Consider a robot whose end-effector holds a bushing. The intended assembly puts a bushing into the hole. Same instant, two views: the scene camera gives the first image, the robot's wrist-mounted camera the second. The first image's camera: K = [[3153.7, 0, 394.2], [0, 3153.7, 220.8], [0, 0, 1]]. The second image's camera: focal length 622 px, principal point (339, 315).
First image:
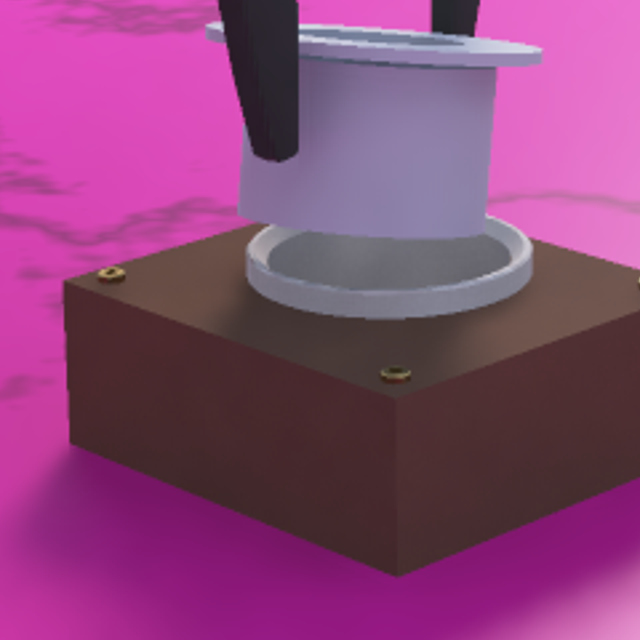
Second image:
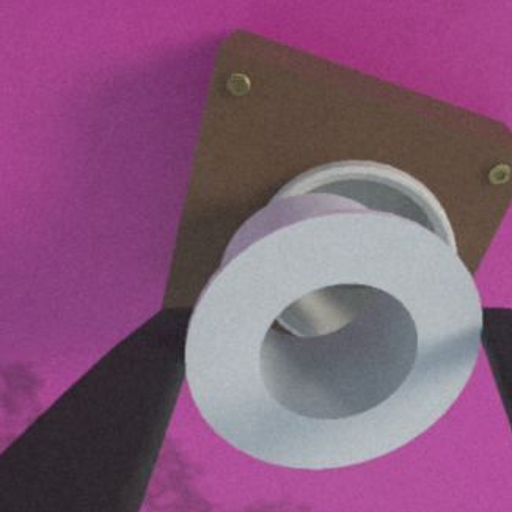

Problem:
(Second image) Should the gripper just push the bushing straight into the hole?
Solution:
No. Tilt the bushing's tail end 12 degrees to the left, pivoting on its leading end. Move the bushing 9 mm to the right. Then guide it straight in.
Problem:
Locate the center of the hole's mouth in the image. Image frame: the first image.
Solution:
(389, 245)
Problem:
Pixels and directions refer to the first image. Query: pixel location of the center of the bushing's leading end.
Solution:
(361, 221)
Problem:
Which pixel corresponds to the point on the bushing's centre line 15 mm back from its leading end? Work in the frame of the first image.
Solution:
(368, 125)
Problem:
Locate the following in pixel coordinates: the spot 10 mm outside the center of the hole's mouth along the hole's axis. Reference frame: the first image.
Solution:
(388, 185)
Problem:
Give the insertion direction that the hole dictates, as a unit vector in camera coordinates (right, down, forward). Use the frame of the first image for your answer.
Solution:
[0.01, 0.95, 0.30]
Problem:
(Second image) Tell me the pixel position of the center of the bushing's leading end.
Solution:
(311, 280)
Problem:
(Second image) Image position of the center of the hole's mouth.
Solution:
(353, 267)
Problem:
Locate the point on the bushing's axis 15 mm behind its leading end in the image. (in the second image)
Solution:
(325, 316)
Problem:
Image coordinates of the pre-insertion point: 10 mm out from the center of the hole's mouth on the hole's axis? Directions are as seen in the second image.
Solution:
(354, 288)
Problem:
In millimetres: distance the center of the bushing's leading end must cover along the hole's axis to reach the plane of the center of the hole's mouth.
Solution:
7 mm
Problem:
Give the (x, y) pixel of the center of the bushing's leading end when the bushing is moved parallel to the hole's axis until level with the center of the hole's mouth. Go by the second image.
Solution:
(312, 266)
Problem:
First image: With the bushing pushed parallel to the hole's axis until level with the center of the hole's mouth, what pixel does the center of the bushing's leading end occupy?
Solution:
(361, 261)
